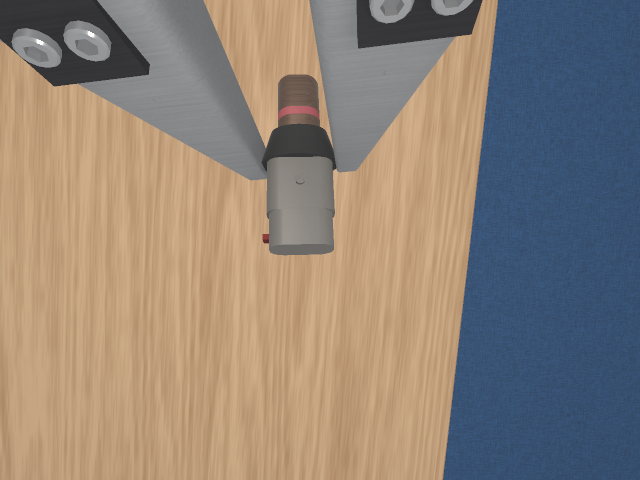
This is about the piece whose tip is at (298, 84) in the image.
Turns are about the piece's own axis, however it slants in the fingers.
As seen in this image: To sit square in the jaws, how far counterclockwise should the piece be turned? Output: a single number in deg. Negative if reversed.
9
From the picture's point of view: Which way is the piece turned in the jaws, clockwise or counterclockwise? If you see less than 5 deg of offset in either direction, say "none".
Clockwise
